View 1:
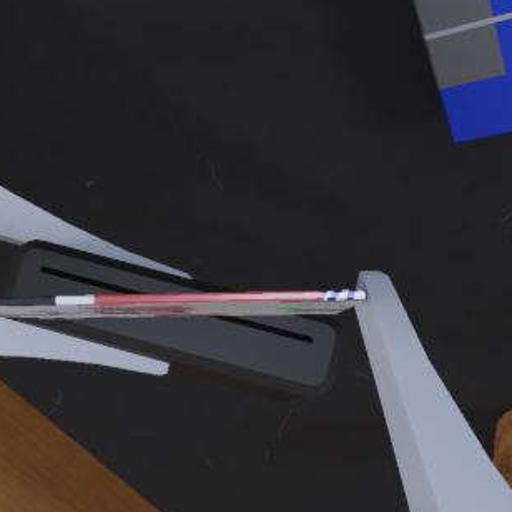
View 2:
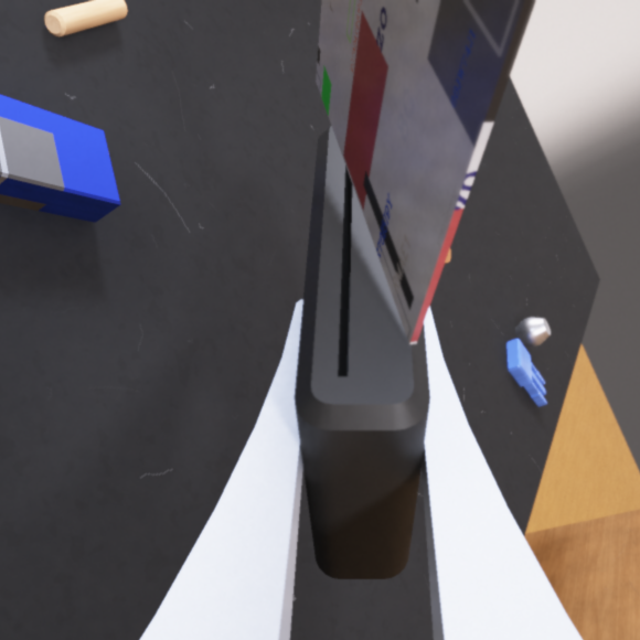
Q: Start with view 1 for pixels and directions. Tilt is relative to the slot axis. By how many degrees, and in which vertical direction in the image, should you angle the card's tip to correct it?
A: 5° down
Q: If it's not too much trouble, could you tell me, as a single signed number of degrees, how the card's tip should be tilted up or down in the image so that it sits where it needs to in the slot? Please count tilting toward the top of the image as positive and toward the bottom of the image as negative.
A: -5°
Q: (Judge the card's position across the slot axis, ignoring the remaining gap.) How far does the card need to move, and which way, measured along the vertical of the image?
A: 2.4 mm toward the top
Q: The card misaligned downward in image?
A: Yes
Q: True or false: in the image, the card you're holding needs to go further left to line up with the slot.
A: True
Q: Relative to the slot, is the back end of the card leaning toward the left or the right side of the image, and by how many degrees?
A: Toward the left side, 8 degrees
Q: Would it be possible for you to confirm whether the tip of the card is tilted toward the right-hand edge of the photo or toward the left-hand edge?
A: It is tilted toward the right-hand edge.
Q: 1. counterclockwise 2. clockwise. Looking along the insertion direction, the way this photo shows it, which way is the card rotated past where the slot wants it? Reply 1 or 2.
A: 1
